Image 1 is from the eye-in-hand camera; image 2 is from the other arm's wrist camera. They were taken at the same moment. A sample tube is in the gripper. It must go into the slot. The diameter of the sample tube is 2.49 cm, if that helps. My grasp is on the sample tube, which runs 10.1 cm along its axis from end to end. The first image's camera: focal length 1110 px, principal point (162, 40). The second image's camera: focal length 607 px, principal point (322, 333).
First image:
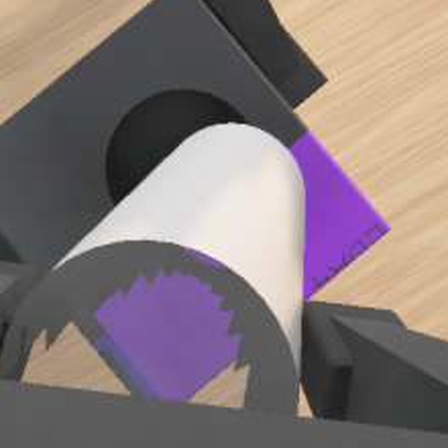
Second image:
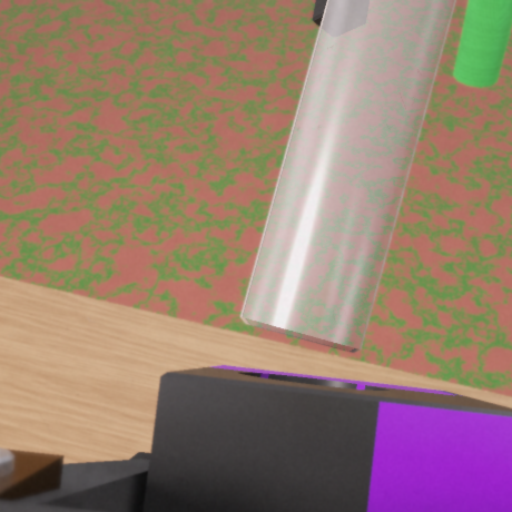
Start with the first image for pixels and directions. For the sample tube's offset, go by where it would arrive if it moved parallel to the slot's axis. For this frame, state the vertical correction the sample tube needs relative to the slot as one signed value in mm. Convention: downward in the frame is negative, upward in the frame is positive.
+4.3 mm
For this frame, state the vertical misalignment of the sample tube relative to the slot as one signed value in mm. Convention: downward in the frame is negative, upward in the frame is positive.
-4.3 mm
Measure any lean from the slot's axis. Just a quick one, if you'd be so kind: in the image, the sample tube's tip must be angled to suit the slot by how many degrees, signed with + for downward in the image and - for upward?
+4°
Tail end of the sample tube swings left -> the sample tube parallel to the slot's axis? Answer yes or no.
No
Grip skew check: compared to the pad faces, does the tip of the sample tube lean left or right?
Right
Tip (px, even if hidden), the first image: (232, 195)
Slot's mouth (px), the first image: (183, 167)
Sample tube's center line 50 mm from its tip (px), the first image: (204, 258)
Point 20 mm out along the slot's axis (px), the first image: (185, 175)
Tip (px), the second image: (299, 338)
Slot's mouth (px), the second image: (313, 381)
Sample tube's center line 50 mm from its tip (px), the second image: (365, 97)
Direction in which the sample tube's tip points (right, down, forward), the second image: [-0.26, 0.96, -0.01]
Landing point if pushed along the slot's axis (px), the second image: (295, 377)
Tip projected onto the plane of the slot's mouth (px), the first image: (229, 191)
